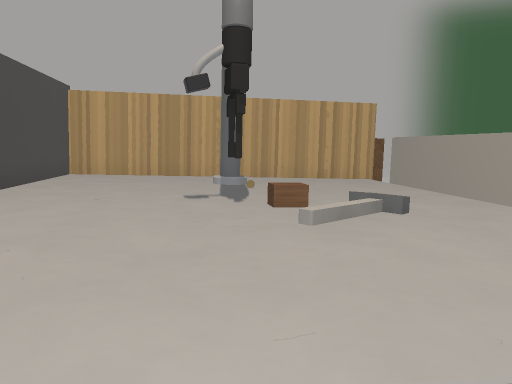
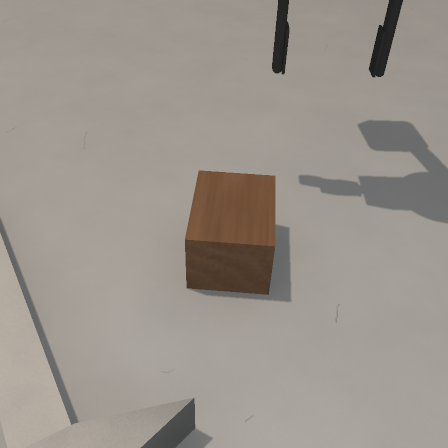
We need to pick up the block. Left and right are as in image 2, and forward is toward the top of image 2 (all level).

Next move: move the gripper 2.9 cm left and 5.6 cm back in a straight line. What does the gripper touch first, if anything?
Nothing
